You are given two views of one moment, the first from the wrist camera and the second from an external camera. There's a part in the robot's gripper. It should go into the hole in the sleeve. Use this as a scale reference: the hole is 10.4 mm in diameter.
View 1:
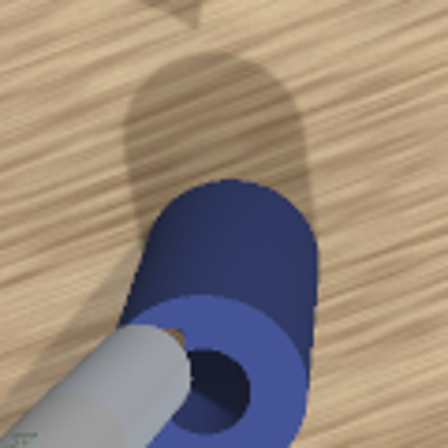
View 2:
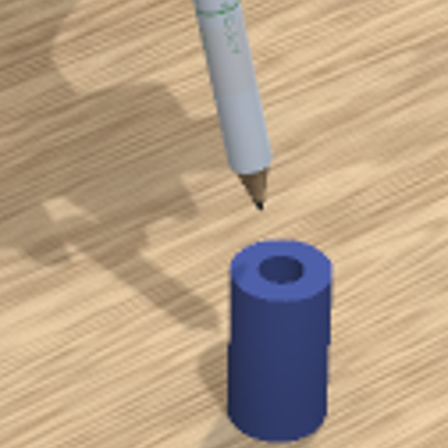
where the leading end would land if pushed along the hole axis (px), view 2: (259, 242)
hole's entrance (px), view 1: (204, 392)
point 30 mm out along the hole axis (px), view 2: (285, 159)
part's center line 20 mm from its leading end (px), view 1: (121, 395)
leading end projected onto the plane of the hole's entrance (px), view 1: (188, 300)

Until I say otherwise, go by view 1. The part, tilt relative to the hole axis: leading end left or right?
right

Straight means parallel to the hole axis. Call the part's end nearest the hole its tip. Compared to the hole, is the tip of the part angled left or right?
Right.

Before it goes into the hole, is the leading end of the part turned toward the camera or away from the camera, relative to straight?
away

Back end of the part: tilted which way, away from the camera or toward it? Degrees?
Toward the camera, 3°
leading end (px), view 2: (260, 209)

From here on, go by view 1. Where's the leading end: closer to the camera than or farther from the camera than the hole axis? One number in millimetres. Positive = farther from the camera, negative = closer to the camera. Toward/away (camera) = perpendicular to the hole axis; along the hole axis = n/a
-10
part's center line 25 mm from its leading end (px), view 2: (241, 117)
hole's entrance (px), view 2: (281, 269)
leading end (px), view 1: (179, 333)
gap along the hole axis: 9 mm
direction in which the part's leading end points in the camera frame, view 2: [0.18, 0.84, 0.51]
